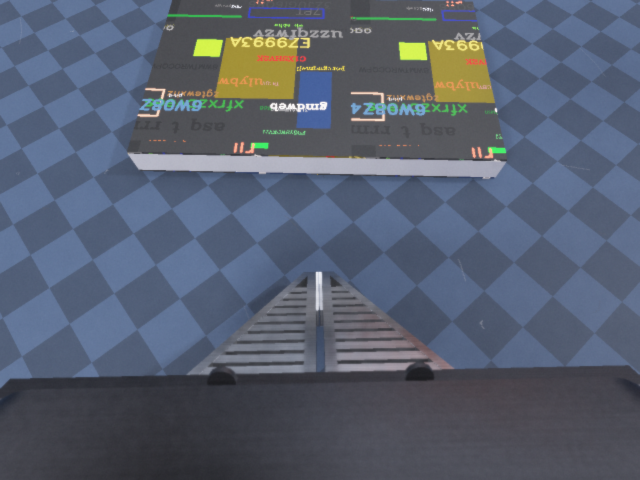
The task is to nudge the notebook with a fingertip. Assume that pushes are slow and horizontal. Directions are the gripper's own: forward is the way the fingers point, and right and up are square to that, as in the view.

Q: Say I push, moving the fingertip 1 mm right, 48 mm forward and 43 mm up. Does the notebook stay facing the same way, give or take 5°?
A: Yes.

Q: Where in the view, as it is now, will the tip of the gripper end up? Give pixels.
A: (317, 124)

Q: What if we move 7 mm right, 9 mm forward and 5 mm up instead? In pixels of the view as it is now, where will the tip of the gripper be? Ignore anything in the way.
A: (338, 253)
